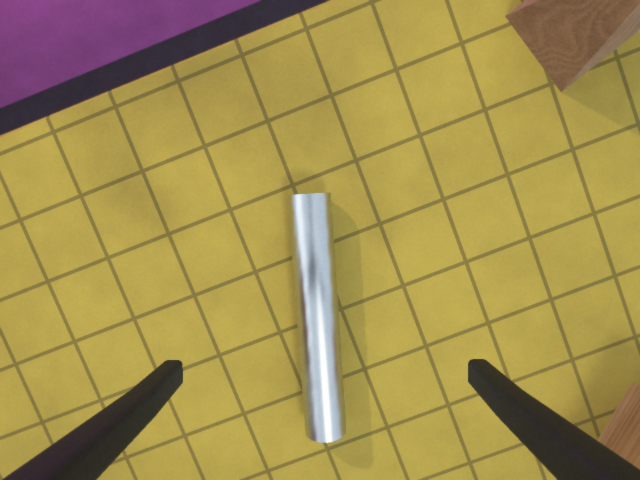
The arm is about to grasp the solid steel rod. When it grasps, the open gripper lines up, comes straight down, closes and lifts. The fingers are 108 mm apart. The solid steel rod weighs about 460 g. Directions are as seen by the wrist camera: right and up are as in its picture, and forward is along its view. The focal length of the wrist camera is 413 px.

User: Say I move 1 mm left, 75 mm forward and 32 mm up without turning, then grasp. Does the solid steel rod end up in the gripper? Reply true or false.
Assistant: true

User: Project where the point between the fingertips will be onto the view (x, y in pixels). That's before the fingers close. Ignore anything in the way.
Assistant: [322, 272]

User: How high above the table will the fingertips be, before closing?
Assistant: 10 mm

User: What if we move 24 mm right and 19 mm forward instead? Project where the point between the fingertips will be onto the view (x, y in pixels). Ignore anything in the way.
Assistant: [379, 357]

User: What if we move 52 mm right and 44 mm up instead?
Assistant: [463, 255]
